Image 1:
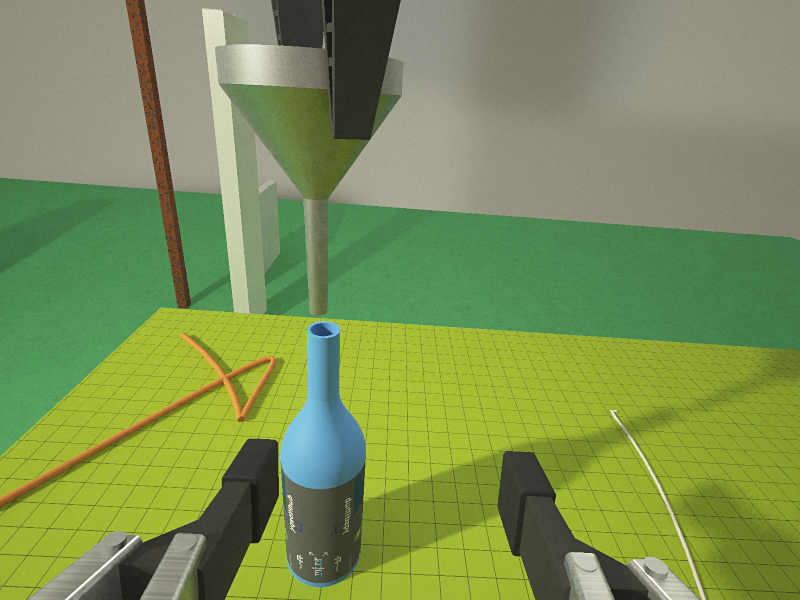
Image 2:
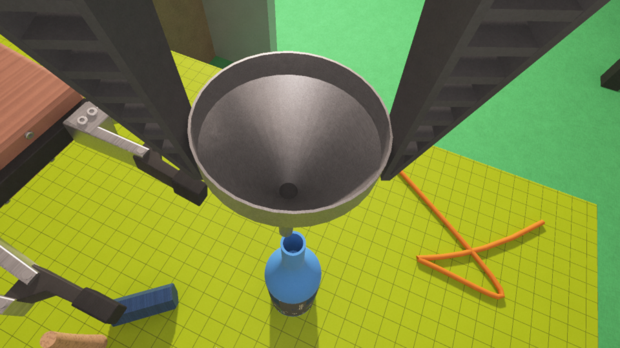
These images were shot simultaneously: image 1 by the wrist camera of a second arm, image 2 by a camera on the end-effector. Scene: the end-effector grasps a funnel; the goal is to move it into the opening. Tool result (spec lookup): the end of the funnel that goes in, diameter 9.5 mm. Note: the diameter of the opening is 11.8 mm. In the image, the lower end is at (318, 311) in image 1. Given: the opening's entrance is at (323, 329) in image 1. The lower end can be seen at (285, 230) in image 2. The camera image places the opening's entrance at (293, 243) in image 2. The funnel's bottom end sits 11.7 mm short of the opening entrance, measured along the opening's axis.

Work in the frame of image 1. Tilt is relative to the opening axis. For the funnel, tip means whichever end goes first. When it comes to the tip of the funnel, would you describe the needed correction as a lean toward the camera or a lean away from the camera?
Away
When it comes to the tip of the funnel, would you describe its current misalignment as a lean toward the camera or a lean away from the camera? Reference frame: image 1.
Toward
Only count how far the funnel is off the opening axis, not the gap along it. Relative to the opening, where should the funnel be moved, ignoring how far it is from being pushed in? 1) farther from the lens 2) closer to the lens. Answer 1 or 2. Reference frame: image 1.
1
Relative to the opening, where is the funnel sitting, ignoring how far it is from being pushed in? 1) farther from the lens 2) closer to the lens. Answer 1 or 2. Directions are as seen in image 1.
2
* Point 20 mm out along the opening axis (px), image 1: (323, 289)
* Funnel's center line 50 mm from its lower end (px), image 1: (315, 192)
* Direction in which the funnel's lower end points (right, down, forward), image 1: [-0.06, 0.91, 0.41]
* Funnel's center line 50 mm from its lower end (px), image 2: (288, 189)
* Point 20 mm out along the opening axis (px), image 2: (293, 231)
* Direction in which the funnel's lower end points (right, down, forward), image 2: [-0.09, 0.49, 0.87]
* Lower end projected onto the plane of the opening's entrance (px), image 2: (286, 237)
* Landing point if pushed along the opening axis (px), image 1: (318, 335)
